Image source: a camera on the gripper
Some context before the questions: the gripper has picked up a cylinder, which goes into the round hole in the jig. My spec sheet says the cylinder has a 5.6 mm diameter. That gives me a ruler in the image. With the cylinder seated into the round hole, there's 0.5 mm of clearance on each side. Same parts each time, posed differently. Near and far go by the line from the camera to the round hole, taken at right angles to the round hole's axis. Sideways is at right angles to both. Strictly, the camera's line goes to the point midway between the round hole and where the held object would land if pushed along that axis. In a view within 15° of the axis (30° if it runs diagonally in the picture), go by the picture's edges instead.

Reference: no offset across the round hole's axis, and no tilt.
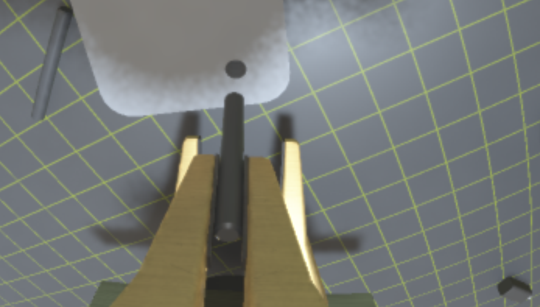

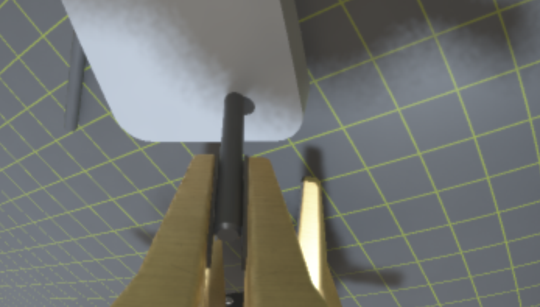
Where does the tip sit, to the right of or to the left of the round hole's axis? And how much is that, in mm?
3 mm left
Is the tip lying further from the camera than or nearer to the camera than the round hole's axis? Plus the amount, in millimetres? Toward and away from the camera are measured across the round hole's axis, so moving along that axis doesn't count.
2 mm nearer
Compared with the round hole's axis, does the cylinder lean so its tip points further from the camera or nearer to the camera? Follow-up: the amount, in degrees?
9.4° further
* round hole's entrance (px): (243,105)
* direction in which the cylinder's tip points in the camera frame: [0.07, -0.60, 0.80]

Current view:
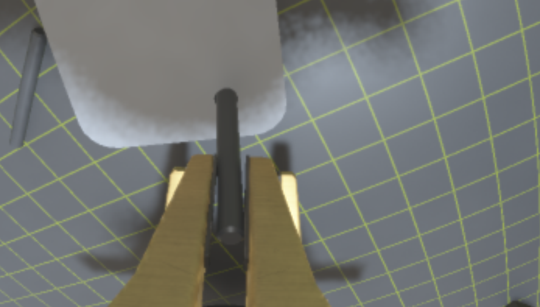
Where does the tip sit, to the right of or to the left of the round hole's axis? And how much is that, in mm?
0 mm
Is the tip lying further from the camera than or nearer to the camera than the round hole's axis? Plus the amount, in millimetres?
2 mm nearer
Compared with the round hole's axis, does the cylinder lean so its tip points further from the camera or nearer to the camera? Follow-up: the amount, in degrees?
2.7° nearer
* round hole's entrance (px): (226,99)
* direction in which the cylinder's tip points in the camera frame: [0.01, -0.64, 0.77]

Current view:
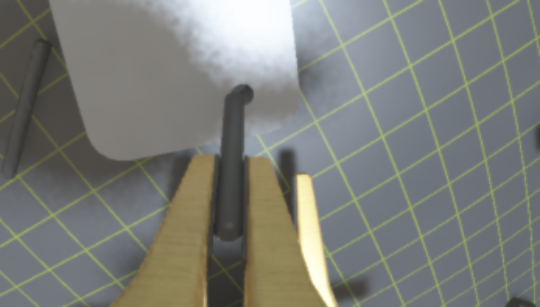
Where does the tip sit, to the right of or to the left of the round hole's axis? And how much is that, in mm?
2 mm left
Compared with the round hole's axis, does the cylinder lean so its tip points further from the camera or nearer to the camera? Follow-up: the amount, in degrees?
6.6° nearer
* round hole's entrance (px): (242,94)
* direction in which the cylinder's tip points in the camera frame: [0.07, -0.60, 0.80]

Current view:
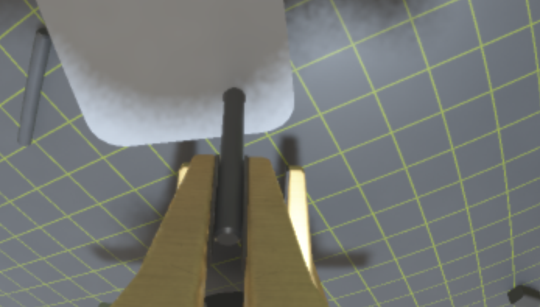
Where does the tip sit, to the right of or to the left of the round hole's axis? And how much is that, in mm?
0 mm
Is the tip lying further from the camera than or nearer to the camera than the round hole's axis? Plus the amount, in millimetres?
1 mm nearer
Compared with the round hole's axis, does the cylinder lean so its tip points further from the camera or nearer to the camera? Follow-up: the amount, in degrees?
0.0°
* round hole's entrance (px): (234,98)
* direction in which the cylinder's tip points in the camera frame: [0.07, -0.64, 0.76]

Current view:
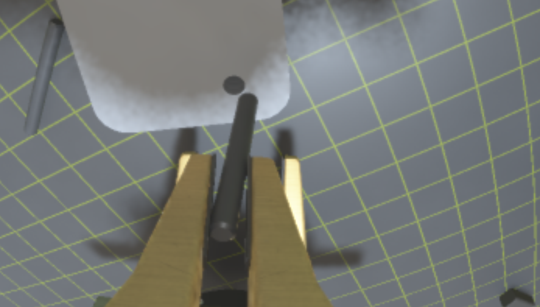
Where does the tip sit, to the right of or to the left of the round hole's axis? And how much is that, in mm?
4 mm right
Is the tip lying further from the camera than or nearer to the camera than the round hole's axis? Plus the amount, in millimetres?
1 mm nearer
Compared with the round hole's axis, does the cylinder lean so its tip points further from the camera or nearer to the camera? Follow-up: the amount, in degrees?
0.1° nearer
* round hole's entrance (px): (234,85)
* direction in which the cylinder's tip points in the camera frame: [0.17, -0.59, 0.79]

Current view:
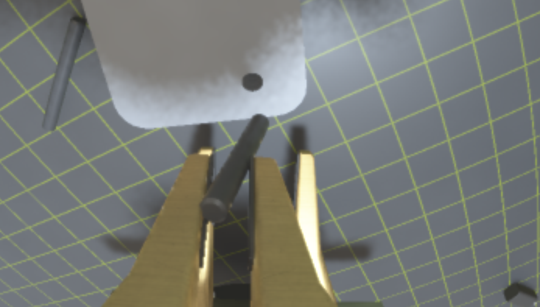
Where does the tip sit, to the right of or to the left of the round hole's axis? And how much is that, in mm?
2 mm right
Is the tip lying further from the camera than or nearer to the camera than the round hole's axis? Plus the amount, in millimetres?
4 mm further
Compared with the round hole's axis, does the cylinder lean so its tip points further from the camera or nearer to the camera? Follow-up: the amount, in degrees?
14.7° further
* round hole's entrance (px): (252,82)
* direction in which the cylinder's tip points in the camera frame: [0.28, -0.37, 0.89]

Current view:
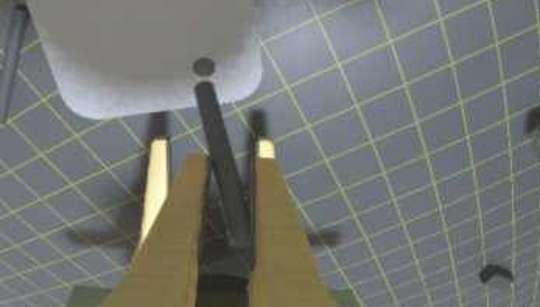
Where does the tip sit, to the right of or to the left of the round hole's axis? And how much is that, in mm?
0 mm
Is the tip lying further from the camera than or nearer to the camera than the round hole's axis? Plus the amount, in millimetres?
0 mm
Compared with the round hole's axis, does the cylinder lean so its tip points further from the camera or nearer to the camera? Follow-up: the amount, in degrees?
6.4° nearer
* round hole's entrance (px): (204,67)
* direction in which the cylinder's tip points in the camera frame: [-0.18, -0.70, 0.69]
